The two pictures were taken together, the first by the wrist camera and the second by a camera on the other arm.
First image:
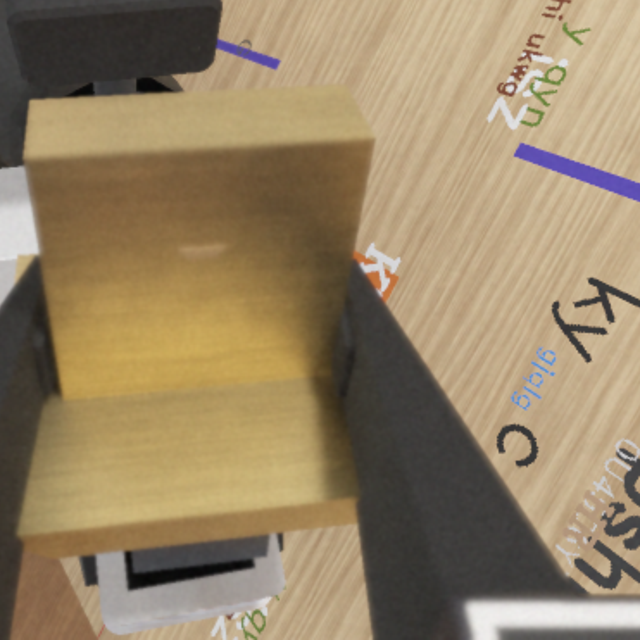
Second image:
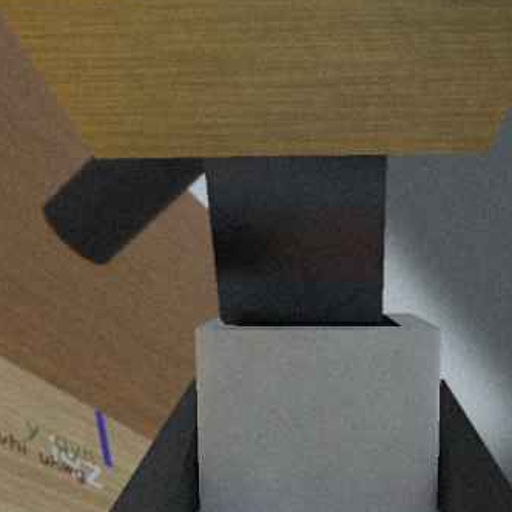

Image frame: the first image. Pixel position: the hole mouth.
(182, 510)

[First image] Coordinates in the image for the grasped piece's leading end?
(193, 505)

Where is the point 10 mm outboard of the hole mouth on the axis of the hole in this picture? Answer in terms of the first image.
(184, 502)

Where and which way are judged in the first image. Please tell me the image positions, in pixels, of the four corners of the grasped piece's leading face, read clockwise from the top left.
(130, 458), (241, 447), (262, 557), (137, 572)

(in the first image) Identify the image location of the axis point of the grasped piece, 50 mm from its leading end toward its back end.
(195, 309)

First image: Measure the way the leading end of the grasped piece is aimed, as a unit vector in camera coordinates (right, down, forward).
[-0.01, 0.79, 0.62]

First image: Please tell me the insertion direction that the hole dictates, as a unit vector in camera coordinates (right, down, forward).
[-0.05, 0.50, 0.87]

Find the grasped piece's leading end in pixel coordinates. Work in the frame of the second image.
(306, 293)

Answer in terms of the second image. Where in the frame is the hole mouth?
(318, 320)

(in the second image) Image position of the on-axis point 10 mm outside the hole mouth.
(318, 253)

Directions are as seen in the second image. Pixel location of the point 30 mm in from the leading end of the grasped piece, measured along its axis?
(298, 80)

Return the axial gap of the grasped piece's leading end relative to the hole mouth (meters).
0.004 m

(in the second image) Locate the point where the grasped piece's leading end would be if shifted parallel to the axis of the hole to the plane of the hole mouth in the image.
(306, 320)

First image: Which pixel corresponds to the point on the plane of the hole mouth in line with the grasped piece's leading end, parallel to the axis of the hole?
(192, 508)

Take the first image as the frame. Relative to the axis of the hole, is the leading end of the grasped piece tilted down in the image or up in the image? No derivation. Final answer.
Down

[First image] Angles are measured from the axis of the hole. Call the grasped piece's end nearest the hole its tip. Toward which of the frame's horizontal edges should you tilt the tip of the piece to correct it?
Toward the top edge

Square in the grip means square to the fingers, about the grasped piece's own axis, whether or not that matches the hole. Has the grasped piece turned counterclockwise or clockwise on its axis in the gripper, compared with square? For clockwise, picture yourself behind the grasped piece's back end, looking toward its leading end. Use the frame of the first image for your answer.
Counterclockwise

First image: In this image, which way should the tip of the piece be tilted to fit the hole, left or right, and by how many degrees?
Left, 2 degrees

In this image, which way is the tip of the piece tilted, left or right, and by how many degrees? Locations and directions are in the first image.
Right, 2 degrees

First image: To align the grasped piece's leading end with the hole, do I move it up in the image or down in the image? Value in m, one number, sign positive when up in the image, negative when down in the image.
0.000

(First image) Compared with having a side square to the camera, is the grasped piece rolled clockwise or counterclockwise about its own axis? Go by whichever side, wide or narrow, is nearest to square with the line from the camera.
Counterclockwise

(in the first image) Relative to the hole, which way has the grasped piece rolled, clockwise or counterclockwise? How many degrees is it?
Clockwise, 3°

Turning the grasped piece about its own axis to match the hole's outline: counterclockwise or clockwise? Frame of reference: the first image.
Counterclockwise
